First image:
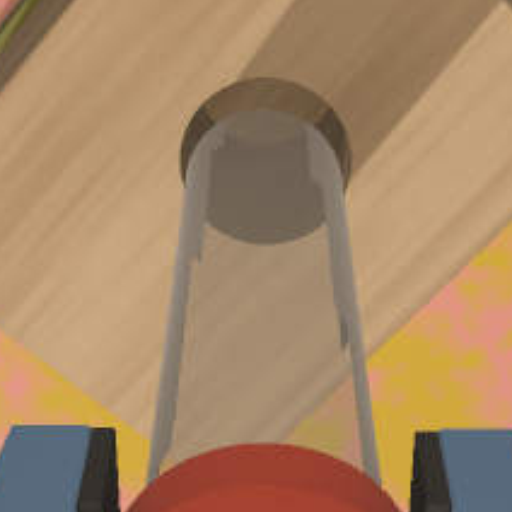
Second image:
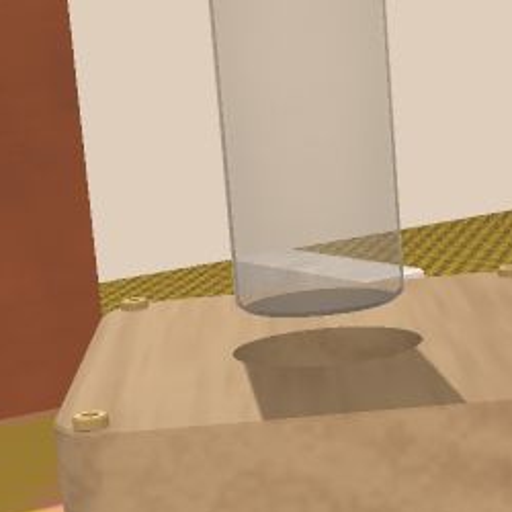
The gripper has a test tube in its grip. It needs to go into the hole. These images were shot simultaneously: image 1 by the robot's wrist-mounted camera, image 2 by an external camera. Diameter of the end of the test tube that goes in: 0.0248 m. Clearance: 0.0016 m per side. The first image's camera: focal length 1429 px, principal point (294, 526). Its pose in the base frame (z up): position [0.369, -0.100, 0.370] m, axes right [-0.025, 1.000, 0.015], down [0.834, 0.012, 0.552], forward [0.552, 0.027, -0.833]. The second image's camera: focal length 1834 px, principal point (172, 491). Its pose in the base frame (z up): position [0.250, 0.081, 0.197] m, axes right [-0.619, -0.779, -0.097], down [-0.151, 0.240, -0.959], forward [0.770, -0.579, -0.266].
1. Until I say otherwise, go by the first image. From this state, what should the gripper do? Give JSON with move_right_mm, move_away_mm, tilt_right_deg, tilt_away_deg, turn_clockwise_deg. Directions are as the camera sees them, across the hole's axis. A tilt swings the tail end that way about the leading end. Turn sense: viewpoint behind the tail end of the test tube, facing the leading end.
{"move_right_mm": 0.3, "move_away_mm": -1.1, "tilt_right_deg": 0, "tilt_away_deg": 0, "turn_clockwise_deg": 0}
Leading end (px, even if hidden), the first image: (263, 184)
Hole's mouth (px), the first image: (265, 163)
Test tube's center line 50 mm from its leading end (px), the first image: (263, 318)
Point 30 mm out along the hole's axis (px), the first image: (265, 234)
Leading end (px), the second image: (320, 302)
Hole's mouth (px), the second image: (327, 345)
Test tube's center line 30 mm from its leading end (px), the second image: (304, 94)
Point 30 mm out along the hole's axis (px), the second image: (311, 140)
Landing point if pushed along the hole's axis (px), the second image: (323, 344)
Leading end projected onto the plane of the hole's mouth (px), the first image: (263, 170)
